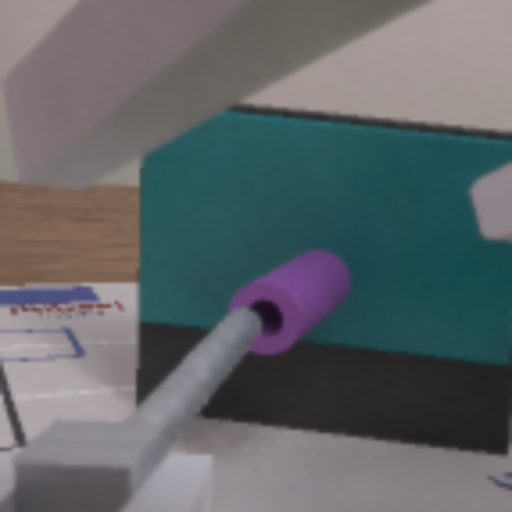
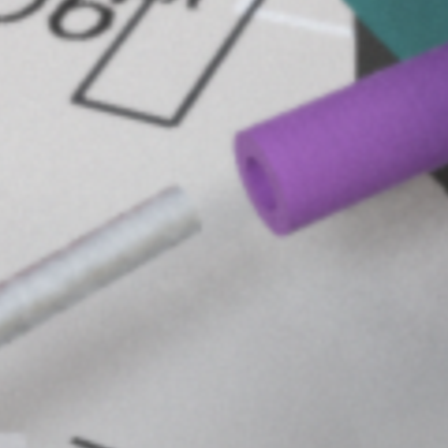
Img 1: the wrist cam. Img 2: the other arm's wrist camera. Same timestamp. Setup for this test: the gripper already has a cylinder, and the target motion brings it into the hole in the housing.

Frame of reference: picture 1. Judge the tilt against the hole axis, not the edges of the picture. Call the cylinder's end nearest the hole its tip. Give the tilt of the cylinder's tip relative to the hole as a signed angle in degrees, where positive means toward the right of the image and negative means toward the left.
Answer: -7°
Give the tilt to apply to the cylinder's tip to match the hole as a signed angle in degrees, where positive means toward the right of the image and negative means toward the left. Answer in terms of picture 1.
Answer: +7°
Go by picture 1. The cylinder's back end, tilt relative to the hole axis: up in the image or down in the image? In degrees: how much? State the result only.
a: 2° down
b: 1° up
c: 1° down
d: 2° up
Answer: a
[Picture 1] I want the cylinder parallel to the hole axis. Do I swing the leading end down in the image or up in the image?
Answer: down
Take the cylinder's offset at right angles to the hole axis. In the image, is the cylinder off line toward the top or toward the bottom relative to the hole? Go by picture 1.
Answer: Toward the top
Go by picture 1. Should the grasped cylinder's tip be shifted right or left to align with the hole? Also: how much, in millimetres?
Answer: right, 0.3 mm
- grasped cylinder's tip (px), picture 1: (243, 326)
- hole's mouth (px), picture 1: (264, 318)
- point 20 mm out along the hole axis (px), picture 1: (225, 345)
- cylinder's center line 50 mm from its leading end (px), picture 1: (155, 426)
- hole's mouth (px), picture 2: (260, 184)
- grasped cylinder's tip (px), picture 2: (185, 208)
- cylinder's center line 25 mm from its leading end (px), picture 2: (15, 306)
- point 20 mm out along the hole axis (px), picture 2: (120, 245)
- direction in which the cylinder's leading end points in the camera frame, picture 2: [0.82, -0.46, 0.35]
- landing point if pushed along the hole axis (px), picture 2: (258, 176)
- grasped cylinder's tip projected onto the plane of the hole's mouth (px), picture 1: (262, 313)
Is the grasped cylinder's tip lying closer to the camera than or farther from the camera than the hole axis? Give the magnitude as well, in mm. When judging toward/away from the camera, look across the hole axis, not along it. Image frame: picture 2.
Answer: closer, 0.5 mm
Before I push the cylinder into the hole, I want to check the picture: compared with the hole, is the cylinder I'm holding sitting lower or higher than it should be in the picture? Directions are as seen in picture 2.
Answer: higher
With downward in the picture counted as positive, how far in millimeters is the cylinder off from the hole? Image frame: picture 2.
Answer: -1.0 mm
